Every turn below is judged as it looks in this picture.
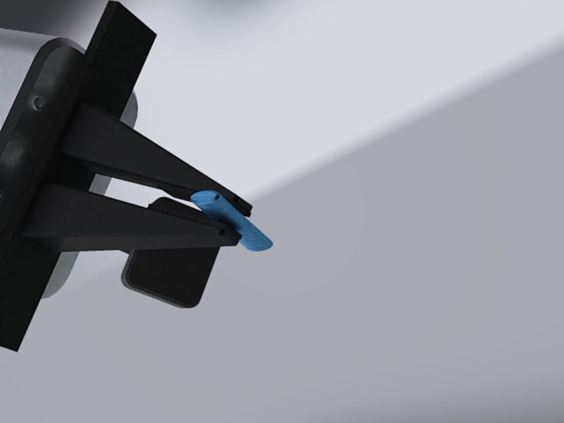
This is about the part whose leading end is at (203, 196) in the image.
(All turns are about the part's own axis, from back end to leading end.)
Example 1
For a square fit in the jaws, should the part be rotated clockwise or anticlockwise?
Clockwise
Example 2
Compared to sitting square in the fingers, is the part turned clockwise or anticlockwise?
Anticlockwise
